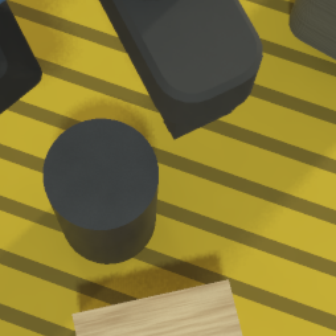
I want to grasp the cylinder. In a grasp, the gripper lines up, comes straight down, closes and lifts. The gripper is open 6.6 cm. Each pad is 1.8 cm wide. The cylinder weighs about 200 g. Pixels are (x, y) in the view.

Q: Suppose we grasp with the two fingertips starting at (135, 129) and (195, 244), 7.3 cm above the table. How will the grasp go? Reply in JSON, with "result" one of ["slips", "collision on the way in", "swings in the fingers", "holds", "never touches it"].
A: {"result": "collision on the way in"}
